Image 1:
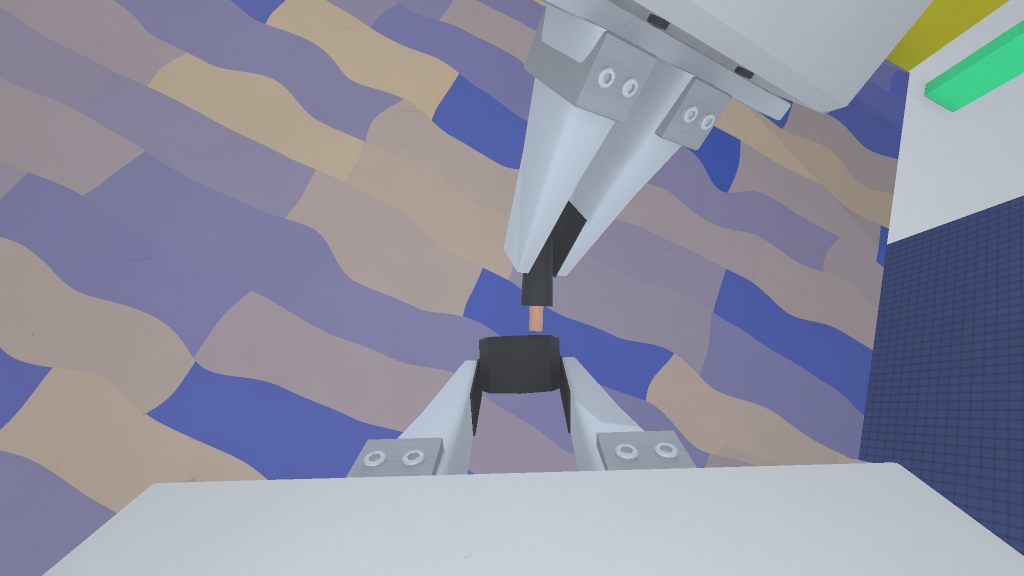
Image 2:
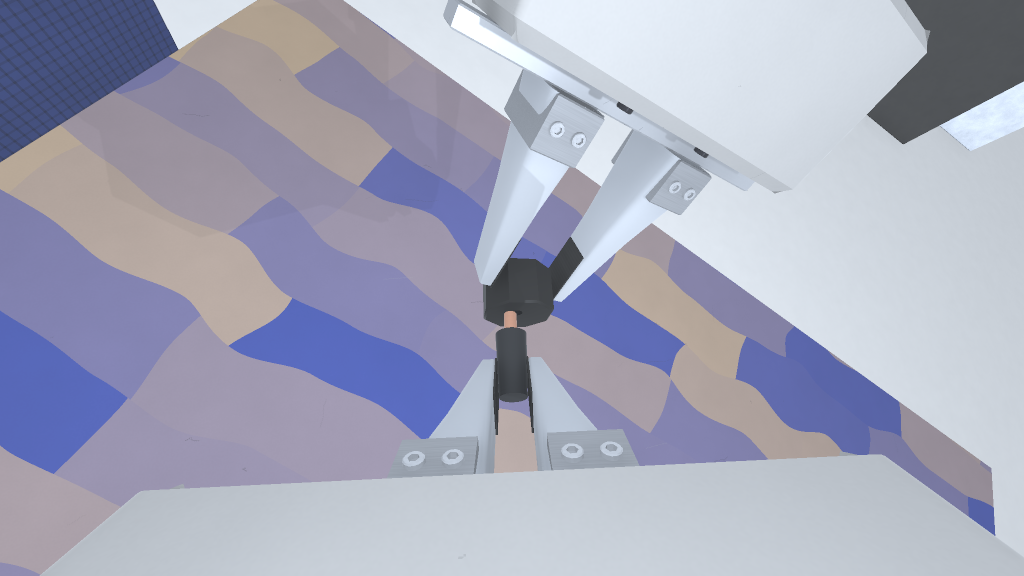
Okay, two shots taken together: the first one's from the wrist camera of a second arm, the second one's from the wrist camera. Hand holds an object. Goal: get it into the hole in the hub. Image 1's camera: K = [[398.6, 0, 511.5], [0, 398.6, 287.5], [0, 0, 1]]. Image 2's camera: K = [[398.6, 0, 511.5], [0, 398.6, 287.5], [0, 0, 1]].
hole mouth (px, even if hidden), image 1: (525,336)
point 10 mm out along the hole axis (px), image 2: (517,335)
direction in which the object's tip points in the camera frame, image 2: [-0.04, -0.83, 0.56]
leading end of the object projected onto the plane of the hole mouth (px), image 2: (509,309)

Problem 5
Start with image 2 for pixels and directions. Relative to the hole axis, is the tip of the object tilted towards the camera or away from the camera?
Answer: away
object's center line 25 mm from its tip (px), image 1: (538,265)
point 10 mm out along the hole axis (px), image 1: (524,310)
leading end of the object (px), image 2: (510,314)
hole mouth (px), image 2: (515,312)
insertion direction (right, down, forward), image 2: [-0.04, -0.90, 0.44]
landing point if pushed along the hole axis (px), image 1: (535,335)
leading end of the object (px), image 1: (535,330)
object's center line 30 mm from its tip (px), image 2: (512,384)

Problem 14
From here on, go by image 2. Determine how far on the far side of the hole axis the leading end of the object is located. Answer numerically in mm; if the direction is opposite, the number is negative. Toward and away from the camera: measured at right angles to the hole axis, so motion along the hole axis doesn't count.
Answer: -3.7
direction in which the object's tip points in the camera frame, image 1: [-0.04, 1.00, -0.03]
